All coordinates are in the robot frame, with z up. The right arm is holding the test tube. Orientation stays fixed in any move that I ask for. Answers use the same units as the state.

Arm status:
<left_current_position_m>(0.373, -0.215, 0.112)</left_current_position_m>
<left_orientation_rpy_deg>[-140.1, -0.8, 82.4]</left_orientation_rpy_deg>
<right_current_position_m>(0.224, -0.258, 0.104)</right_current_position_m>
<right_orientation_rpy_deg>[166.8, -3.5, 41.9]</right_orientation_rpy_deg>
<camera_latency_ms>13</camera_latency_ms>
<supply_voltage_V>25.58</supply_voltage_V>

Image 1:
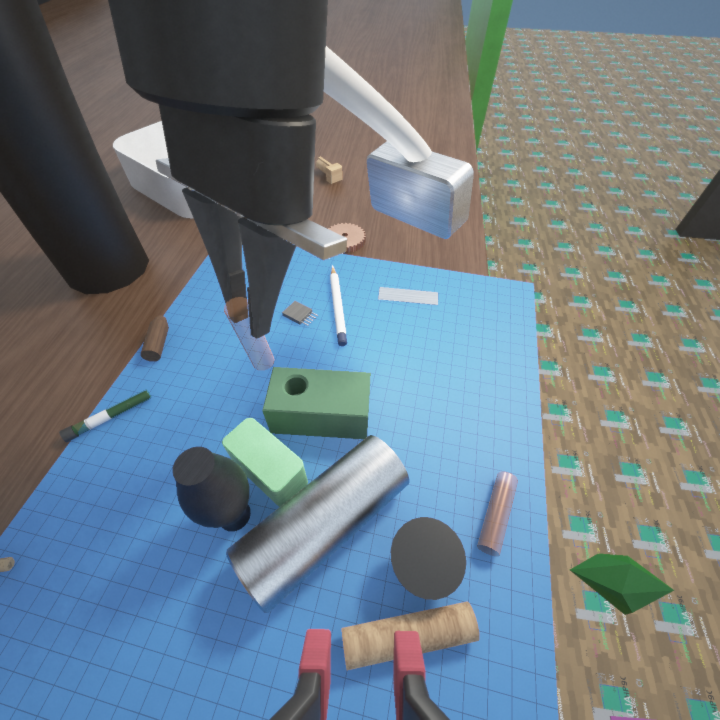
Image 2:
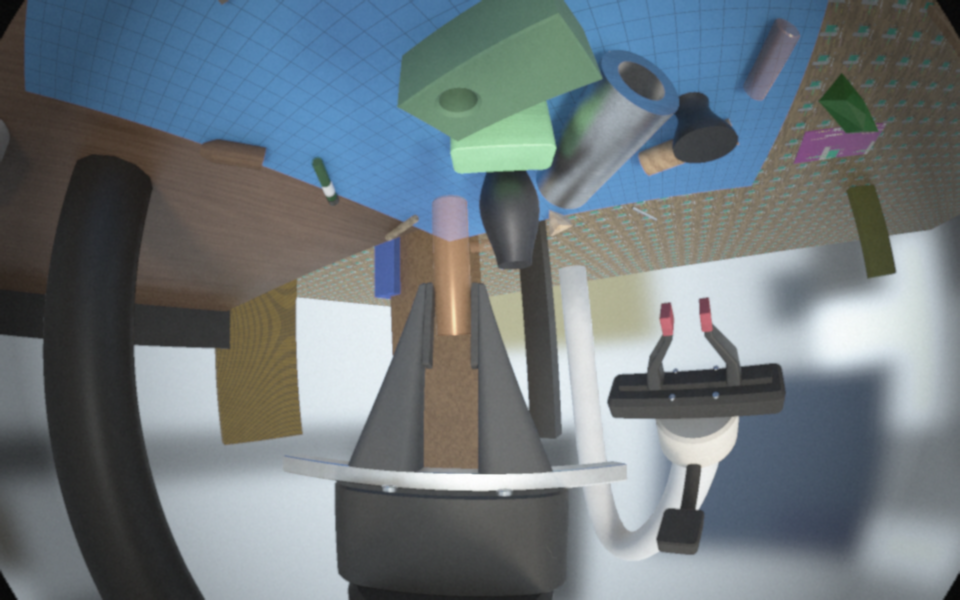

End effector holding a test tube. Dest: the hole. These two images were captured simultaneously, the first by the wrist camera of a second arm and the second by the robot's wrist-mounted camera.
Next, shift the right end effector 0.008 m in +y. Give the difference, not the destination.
(0.000, 0.008, 0.000)
